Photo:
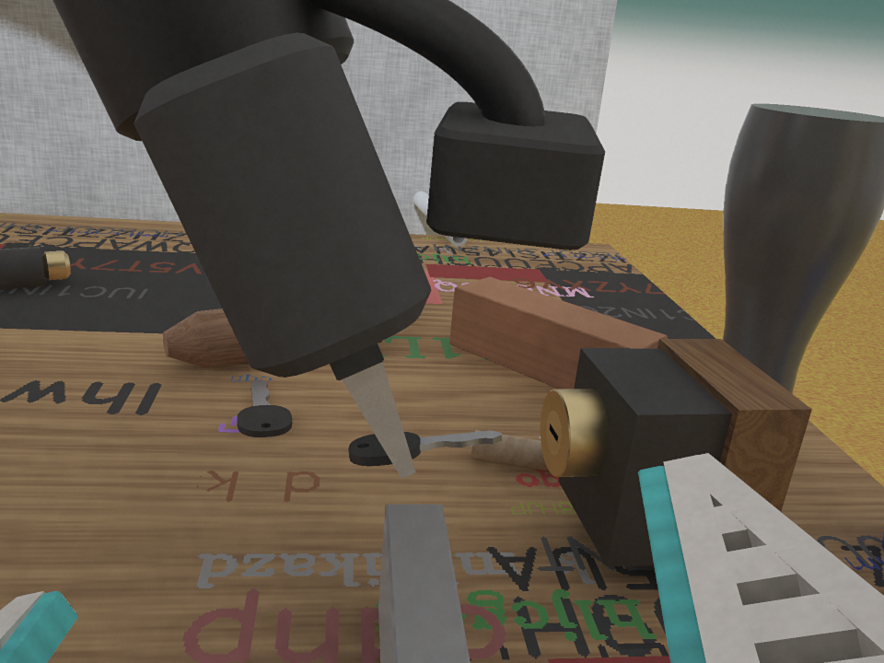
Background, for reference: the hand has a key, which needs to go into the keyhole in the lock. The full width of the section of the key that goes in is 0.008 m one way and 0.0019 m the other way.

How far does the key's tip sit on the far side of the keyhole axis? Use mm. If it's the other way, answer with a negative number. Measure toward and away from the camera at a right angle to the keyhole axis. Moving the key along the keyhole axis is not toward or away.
0.5

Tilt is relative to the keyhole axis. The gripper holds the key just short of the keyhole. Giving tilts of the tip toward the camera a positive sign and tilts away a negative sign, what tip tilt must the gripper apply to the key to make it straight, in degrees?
-10°

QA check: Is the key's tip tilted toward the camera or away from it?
The tip is tilted 10° toward the camera.

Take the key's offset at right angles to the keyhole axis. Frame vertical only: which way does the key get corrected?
Toward the top

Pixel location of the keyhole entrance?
(553, 432)

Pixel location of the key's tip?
(501, 436)

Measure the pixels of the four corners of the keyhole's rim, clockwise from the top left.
(550, 423), (558, 436), (557, 443), (549, 429)

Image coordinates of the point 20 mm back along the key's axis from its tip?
(437, 442)

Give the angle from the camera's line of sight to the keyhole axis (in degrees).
70

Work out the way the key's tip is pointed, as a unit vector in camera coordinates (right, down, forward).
[1.00, -0.10, 0.03]

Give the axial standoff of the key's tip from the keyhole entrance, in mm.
16.8

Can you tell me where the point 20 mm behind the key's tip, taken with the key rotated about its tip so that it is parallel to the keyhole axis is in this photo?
(437, 437)

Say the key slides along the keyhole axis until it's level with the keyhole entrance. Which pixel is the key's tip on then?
(553, 435)
